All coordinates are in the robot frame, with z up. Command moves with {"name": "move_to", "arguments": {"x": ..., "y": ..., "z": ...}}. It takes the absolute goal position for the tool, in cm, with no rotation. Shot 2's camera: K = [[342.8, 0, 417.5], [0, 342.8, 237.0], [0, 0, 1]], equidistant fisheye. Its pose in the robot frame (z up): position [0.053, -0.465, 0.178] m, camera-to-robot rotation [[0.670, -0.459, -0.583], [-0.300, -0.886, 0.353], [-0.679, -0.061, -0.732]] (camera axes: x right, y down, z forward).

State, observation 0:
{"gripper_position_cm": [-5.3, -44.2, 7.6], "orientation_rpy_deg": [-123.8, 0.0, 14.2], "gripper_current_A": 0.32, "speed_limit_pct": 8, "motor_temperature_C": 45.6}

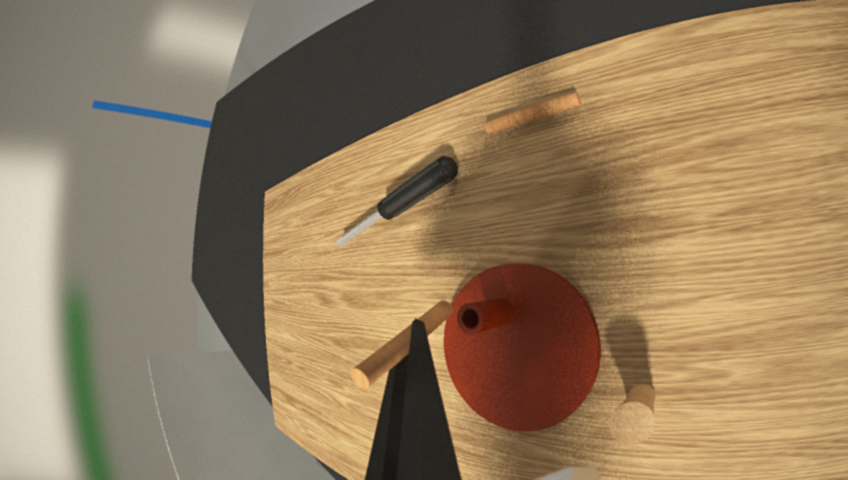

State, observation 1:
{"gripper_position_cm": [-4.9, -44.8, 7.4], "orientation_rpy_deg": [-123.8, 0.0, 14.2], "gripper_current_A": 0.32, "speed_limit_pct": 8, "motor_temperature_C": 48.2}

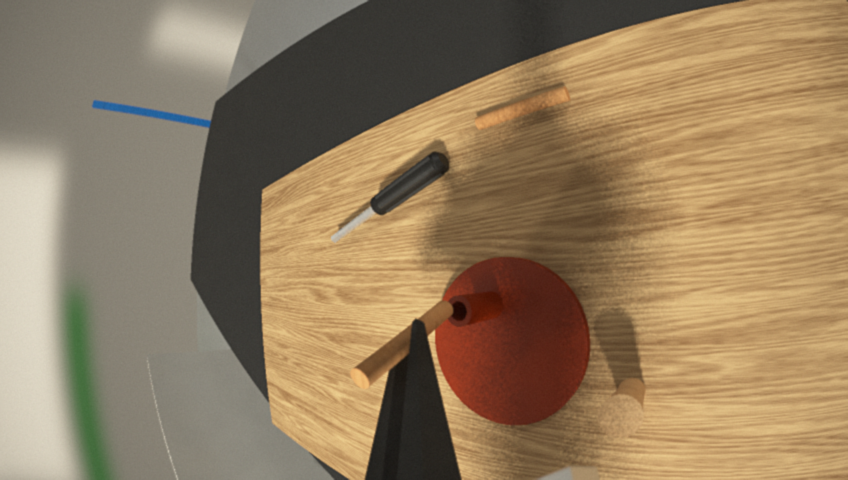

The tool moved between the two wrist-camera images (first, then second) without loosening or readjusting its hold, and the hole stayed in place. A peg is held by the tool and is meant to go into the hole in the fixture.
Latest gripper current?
0.32 A

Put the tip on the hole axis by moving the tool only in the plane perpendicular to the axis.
{"name": "move_to", "arguments": {"x": -4.9, "y": -45.0, "z": 7.4}}
